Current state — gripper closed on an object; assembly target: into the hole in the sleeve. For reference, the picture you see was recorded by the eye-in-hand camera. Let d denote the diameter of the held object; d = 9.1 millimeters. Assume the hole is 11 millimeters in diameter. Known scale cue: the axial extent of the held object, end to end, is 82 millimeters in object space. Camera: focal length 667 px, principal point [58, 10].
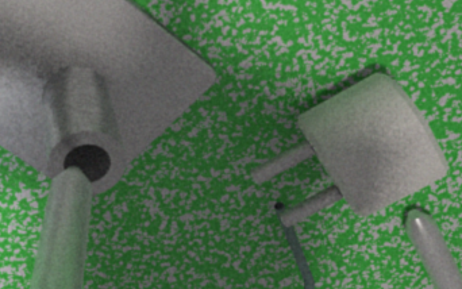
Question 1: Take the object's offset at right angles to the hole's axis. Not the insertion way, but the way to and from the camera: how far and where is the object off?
2.3 mm too close to the camera
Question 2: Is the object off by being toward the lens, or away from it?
Toward the lens, 2.3 mm.
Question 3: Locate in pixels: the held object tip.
[73, 173]
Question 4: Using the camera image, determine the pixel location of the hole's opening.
[87, 163]
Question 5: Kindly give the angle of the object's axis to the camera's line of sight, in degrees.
38
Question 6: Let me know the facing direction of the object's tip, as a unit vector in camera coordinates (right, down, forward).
[0.12, -0.41, 0.91]
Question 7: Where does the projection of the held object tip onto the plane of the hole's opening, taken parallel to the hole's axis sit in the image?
[71, 158]
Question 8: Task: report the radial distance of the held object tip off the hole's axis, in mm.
4.0
